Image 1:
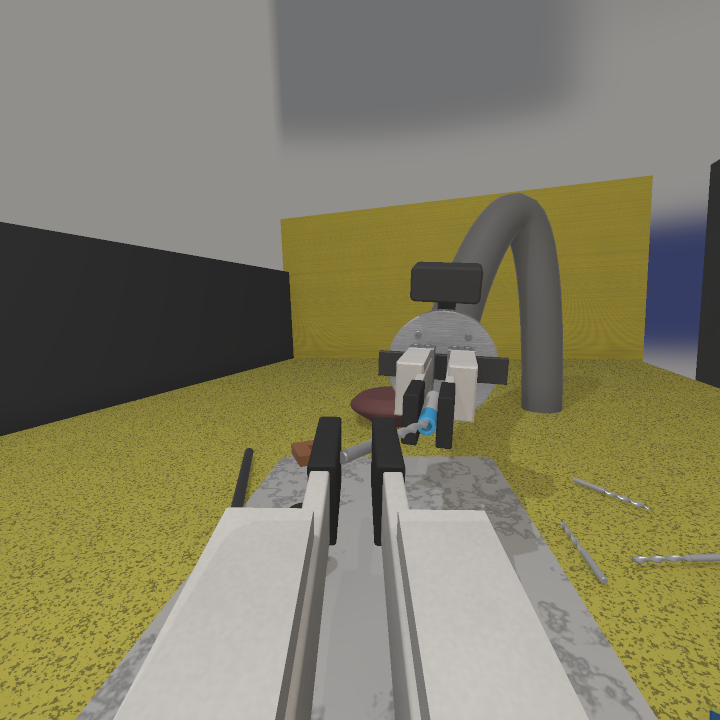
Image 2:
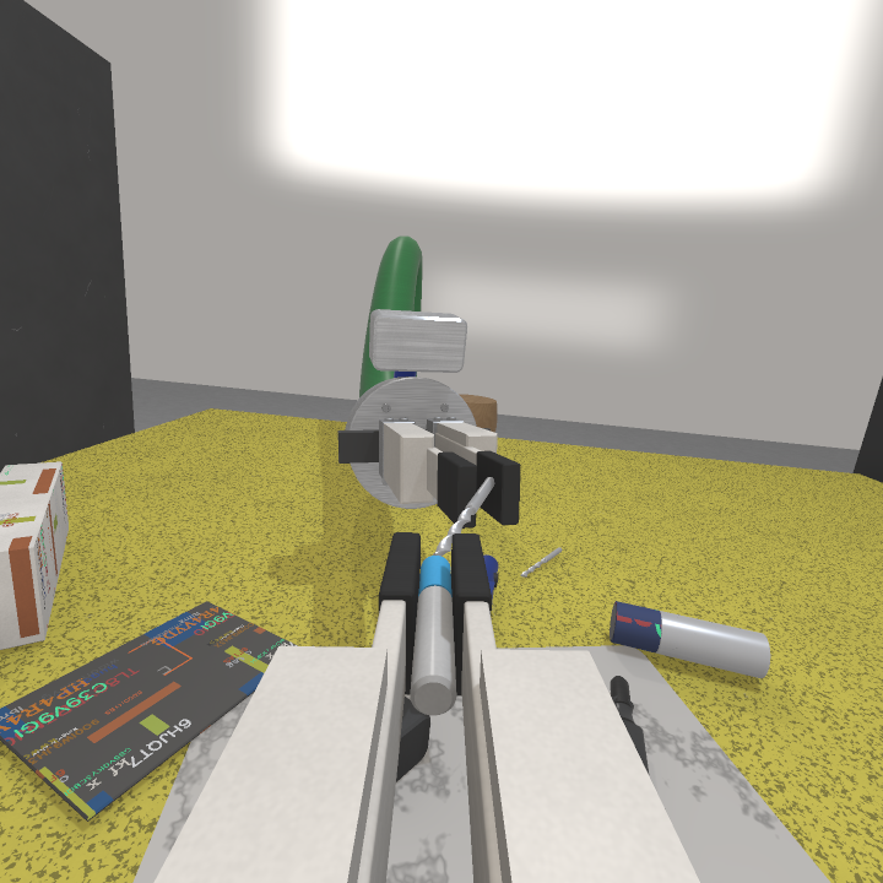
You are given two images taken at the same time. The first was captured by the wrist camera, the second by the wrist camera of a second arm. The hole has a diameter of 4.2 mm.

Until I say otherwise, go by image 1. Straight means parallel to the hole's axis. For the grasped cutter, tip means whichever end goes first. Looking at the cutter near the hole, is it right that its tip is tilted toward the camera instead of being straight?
No
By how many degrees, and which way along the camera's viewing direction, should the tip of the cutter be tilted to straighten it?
2° toward the camera
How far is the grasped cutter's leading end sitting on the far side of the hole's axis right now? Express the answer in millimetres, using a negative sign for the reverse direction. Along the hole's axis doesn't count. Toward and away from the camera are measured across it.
-1.8
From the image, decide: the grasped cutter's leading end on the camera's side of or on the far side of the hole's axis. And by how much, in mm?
1.8 mm to the camera's side
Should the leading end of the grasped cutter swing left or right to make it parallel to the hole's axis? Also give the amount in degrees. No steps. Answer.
21 degrees left
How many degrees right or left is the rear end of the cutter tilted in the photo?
21° left.
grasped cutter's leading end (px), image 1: (426, 423)
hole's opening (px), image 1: (426, 426)
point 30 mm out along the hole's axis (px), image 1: (418, 457)
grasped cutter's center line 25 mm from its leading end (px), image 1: (395, 436)
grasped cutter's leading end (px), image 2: (436, 559)
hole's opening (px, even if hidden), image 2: (435, 568)
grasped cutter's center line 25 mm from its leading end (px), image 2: (465, 517)
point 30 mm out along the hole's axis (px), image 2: (436, 523)
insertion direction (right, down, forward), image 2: [0.00, 0.20, -0.98]
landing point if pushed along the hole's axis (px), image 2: (435, 561)
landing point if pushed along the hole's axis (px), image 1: (426, 422)
